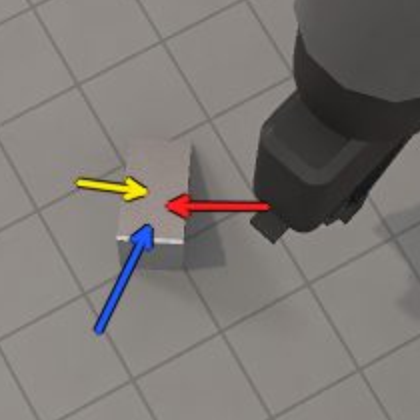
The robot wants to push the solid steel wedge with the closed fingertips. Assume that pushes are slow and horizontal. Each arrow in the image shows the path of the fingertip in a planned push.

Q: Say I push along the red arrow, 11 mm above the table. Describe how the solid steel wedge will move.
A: It slides, and turns counterclockwise by about 30° (seen from above).
